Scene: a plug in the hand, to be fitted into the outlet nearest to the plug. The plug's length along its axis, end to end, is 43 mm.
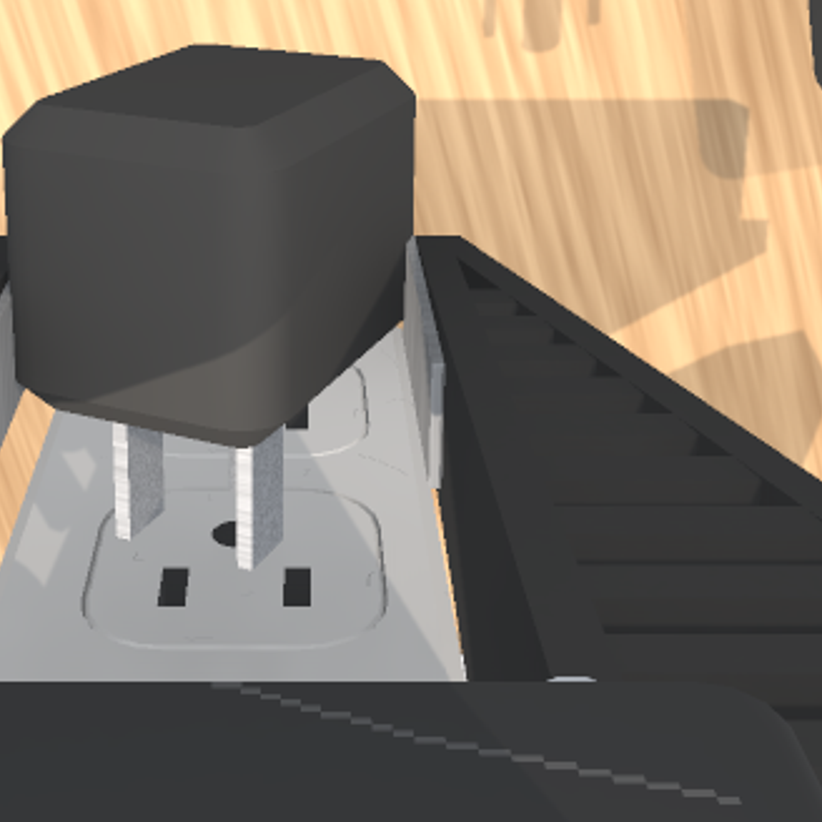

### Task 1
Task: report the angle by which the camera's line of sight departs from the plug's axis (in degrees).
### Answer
62°
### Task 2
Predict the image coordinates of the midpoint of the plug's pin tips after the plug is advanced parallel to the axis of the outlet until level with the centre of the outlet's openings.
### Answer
(227, 628)
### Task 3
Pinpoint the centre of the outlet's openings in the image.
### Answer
(237, 561)
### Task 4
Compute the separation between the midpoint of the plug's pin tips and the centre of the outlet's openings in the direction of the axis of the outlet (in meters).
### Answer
0.0120 m
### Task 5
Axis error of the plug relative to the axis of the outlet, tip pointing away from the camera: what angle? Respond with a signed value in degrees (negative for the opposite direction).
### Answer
0
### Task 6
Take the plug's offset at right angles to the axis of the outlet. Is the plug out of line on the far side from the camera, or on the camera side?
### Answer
On the camera side, 12.9 mm.
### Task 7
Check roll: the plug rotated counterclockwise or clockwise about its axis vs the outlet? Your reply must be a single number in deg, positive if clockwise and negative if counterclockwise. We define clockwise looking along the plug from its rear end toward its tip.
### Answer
+26
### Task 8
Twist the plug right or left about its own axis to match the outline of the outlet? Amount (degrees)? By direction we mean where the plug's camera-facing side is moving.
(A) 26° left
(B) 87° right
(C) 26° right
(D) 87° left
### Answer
C
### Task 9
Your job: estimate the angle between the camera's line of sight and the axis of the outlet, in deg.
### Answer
60°
